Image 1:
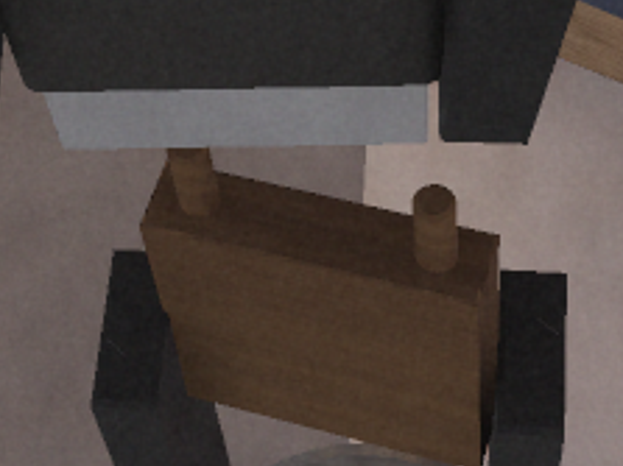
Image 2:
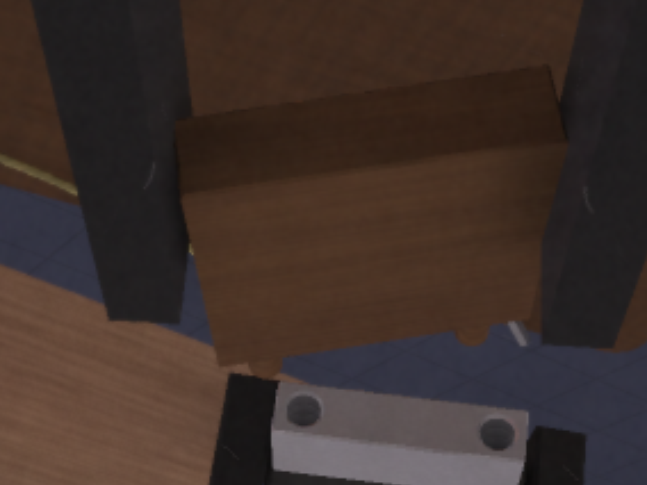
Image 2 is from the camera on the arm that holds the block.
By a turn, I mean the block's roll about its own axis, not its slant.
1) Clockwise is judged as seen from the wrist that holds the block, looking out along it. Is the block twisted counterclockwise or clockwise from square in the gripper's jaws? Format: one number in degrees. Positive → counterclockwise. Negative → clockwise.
12

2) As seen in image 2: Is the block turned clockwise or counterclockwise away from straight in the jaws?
Counterclockwise

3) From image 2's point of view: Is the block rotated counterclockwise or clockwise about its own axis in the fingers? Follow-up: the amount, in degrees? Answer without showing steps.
12 degrees counterclockwise

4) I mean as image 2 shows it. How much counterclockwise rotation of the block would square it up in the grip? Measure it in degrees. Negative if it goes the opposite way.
-12
